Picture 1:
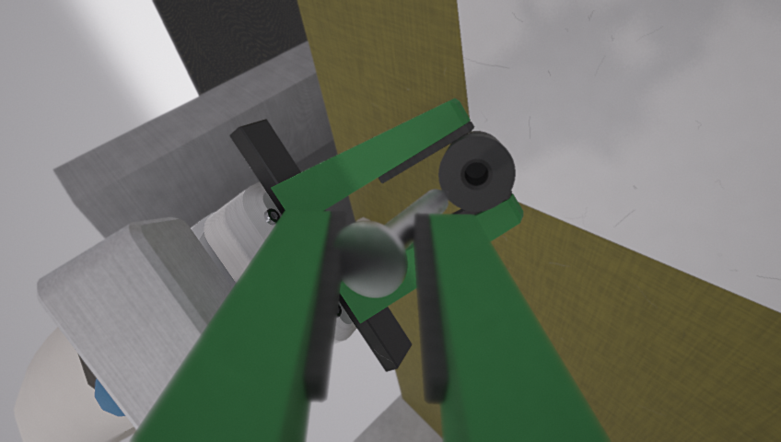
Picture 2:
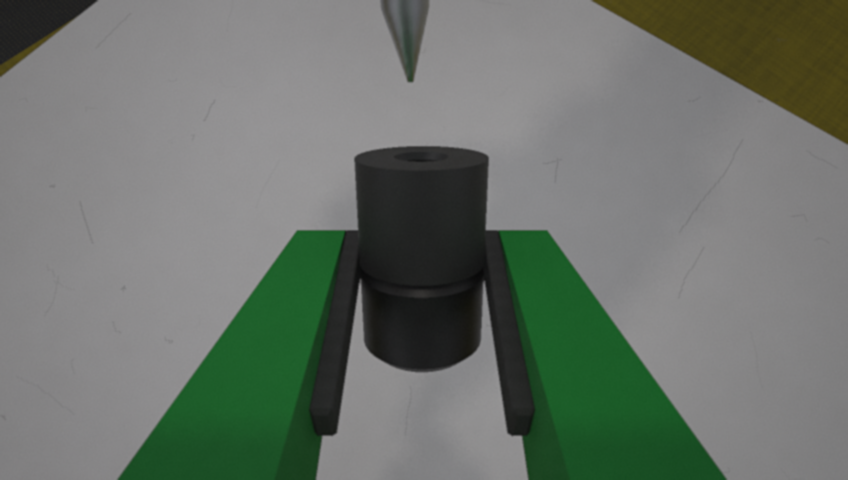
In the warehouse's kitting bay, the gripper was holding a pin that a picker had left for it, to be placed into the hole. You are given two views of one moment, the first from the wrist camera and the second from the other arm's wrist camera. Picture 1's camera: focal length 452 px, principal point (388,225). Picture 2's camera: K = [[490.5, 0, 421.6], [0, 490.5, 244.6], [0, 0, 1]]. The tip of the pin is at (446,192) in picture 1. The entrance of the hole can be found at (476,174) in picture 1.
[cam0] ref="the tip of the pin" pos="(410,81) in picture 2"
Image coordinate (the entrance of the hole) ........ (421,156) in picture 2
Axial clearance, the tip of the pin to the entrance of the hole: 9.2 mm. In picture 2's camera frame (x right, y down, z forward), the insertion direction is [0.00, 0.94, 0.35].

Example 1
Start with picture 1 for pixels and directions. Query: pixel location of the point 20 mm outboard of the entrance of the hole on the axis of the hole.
(478,190)
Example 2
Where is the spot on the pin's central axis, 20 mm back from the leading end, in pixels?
(413,221)
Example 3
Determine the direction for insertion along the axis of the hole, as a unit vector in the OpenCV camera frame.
[0.17, -0.25, 0.95]
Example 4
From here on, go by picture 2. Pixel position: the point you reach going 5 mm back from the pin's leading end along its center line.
(406,31)
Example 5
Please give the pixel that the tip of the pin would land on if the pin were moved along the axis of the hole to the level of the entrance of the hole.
(411,166)
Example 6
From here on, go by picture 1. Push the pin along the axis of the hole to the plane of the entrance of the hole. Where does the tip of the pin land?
(448,185)
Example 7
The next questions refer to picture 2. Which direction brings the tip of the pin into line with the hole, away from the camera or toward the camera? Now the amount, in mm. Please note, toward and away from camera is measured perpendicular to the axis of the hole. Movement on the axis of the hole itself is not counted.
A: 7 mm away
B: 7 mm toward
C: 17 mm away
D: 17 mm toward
A
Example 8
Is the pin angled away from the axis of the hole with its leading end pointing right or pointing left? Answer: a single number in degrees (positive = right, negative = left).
3.3
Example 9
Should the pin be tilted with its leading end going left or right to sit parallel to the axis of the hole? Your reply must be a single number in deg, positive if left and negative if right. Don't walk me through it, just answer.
3.3
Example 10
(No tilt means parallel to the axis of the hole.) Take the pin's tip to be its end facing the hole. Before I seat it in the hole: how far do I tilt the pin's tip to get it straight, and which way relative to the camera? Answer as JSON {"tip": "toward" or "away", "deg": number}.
{"tip": "toward", "deg": 13.5}
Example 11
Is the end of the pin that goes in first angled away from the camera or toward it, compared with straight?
away
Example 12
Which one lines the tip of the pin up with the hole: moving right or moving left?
right
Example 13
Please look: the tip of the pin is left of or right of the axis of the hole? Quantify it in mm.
left, 1 mm
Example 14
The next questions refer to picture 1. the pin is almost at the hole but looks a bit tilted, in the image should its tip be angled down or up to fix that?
its tip should be angled down.
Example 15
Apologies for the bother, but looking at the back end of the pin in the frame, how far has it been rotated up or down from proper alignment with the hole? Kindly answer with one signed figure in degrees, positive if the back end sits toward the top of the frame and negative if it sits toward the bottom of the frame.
-4.5°
